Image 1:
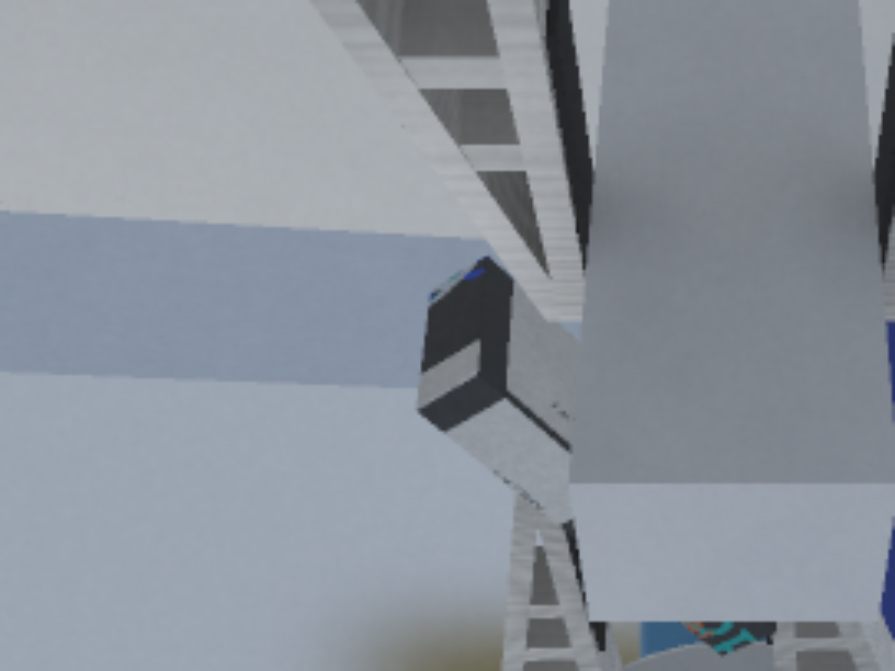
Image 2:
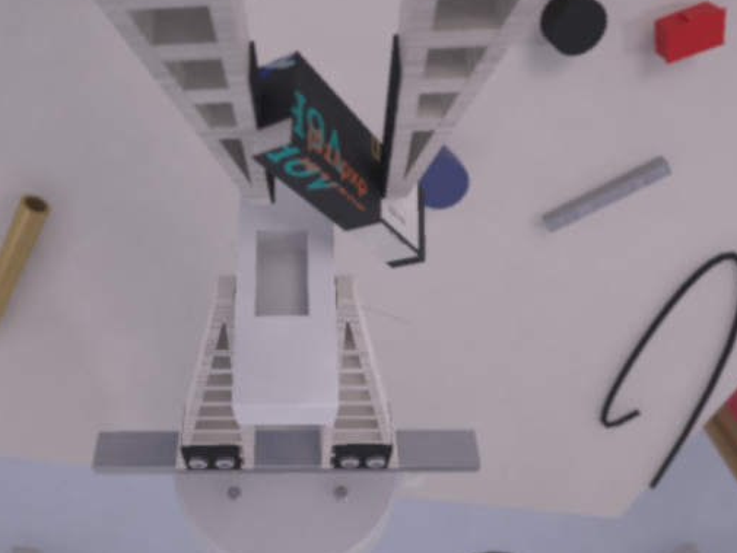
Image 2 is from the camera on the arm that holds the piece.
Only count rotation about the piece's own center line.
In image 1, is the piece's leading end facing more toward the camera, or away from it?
toward

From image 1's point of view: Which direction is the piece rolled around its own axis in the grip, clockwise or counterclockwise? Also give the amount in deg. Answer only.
4° counterclockwise
